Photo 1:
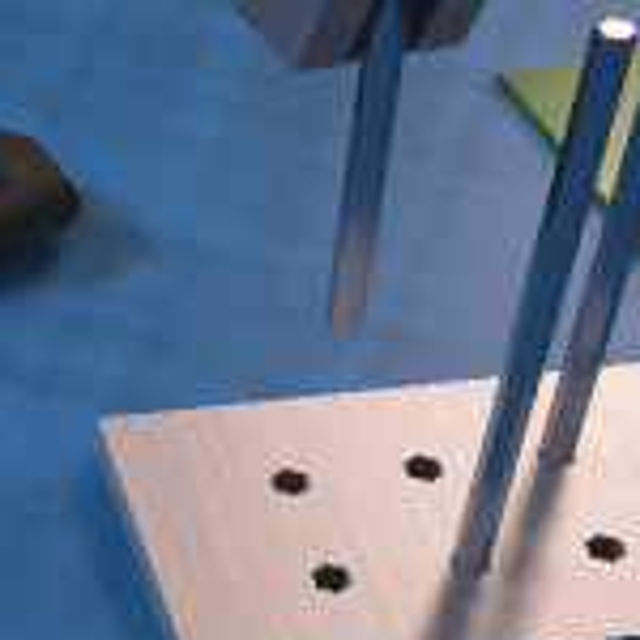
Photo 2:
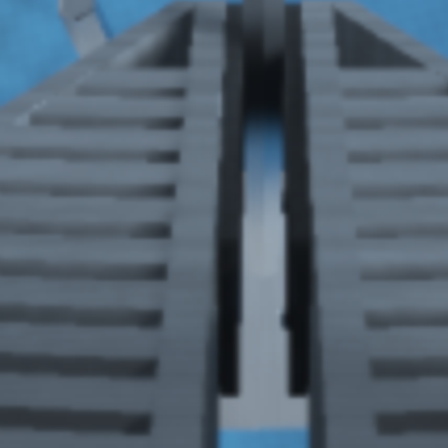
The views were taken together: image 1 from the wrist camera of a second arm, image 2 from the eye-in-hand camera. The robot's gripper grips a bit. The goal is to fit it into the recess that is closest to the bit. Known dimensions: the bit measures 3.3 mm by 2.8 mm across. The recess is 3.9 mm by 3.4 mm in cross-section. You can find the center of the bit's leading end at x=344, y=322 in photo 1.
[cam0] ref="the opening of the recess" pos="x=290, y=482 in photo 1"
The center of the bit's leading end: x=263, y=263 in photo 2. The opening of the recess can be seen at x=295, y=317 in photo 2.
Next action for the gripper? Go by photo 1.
Swing the bit's back end 3° to the right and 8° further from the camera, pivoting on its leading end. Move the bit 2 mm to the left. Then push it straight in.
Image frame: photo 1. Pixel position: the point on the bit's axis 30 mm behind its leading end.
x=386, y=26
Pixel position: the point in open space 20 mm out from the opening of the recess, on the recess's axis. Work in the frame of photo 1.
x=327, y=297
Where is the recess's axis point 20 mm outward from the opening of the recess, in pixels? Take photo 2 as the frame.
x=279, y=267
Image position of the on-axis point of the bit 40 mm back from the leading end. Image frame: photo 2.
x=263, y=43
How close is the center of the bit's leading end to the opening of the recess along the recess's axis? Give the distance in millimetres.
18 mm
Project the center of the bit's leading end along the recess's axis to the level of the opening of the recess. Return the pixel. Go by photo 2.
x=280, y=308
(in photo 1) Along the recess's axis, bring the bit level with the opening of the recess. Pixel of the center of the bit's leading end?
x=310, y=488
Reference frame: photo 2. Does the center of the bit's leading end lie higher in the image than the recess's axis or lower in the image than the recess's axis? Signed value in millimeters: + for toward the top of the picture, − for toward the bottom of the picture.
1
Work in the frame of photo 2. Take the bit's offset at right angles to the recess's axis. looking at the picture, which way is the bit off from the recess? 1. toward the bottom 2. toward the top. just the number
2
